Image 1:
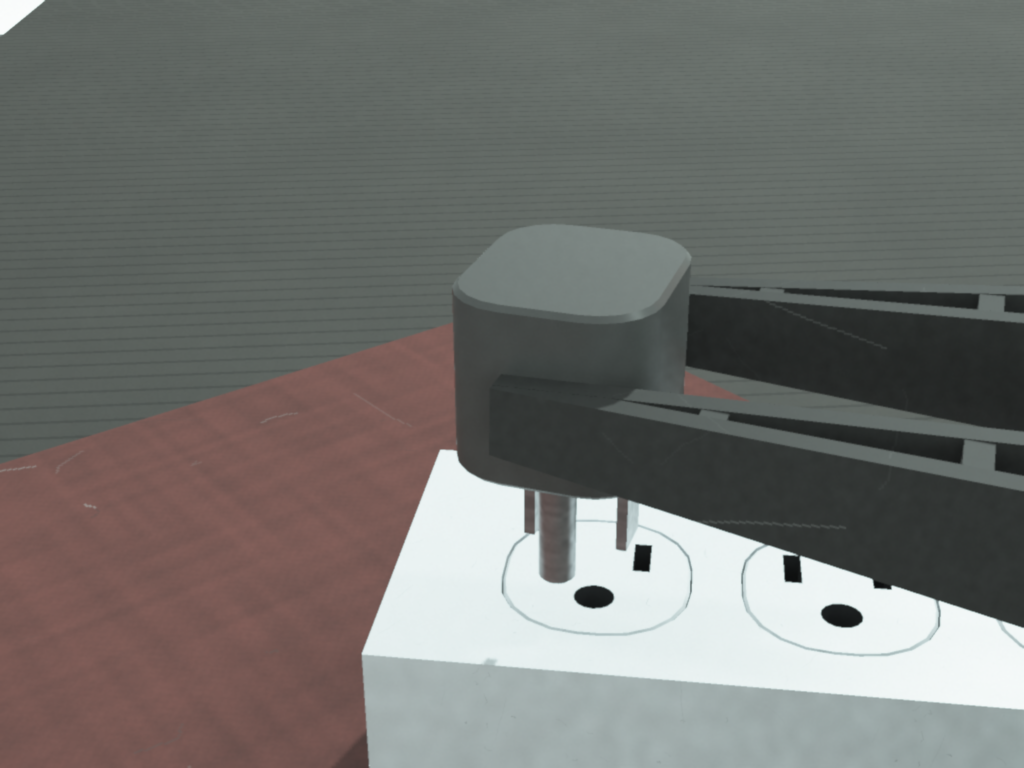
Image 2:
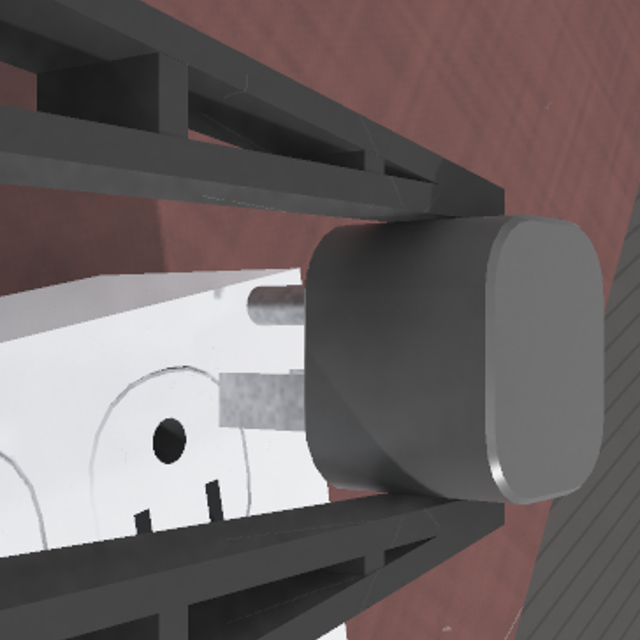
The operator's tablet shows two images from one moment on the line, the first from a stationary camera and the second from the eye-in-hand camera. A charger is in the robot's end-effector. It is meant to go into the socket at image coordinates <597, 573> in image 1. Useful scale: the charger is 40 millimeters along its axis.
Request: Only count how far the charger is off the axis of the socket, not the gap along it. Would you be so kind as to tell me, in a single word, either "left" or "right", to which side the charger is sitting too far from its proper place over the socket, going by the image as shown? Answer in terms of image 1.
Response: left
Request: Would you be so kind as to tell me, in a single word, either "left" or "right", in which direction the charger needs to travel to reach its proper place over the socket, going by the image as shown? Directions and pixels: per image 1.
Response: right
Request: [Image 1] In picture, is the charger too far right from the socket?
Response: No
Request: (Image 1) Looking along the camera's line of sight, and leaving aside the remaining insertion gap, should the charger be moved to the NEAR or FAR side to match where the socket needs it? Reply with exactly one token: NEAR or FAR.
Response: FAR
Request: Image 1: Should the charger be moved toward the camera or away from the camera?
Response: away from the camera
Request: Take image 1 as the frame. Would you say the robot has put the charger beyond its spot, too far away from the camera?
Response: No
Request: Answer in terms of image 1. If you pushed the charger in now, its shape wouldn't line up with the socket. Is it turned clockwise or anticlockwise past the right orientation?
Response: It's turned clockwise past it.
